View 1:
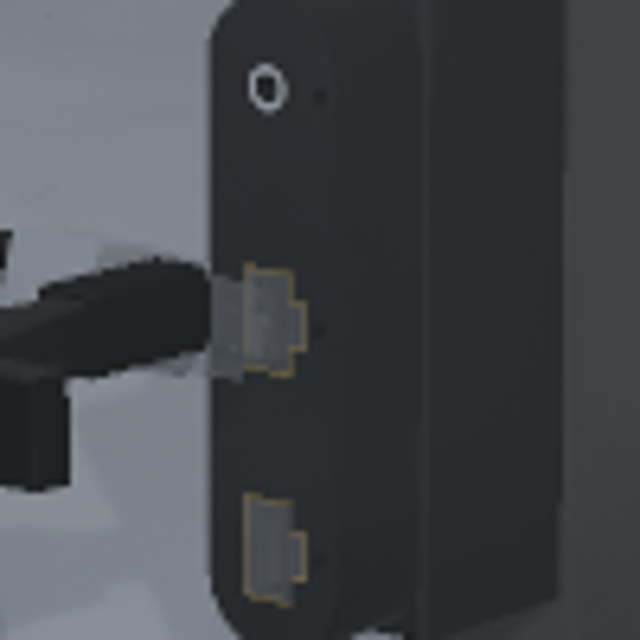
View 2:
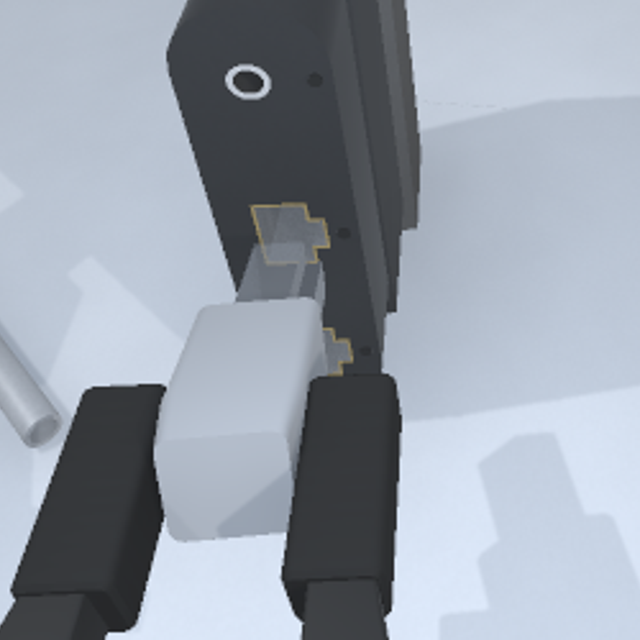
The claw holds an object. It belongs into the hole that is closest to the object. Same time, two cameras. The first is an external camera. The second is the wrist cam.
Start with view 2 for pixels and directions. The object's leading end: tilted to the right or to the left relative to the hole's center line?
Right
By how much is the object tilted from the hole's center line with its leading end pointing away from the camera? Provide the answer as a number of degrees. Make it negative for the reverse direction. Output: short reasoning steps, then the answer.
If it were straight, the object would be seen about 52° from end-on
It's seen about 34° from end-on
Its rear end leans 52 - 34 = 18° nearer to the camera, so its leading end points further from the camera
=> 18
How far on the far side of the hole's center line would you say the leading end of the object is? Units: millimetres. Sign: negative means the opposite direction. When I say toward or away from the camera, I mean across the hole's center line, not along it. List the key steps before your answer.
View 2: leading end at [284, 279], hole at [285, 234]
View 1: leading end at [230, 330], hole at [267, 320]
Let g be the gap along the axis, d the offset away from view 2's camera, and s the offset to the right in view 2
s ≈ 1.0 mm
In view 2 it looks 5.9 mm out along the axis: 0.76 g + 0.65 d = 5.9
In view 1 it looks 0.0 mm across the axis (down is positive): 0.81 d + 0.58 s = 0.0
Solving: g = 8.4 mm, d = -0.7 mm
=> -0.7
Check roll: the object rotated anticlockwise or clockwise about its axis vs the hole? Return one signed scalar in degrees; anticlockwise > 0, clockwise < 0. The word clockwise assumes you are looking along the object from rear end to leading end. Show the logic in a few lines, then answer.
Across its leading end, its midline runs from [252, 281] to [316, 276]
Matched to the hole, that would run from [252, 281] to [316, 276]
So it's rolled about 0°
=> 0
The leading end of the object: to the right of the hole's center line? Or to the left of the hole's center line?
Right
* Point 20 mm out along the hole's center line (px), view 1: [159, 349]
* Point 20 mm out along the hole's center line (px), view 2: [261, 356]
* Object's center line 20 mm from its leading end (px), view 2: [257, 375]
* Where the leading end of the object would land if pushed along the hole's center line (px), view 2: [293, 232]
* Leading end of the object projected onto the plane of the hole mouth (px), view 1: [274, 319]
